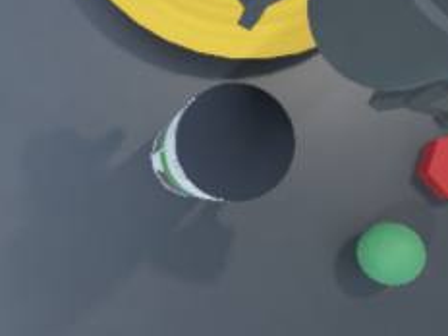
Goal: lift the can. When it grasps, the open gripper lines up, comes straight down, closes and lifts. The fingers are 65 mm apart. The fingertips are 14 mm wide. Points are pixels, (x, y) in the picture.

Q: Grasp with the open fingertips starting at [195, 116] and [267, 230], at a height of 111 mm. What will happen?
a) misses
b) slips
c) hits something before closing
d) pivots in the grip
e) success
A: c
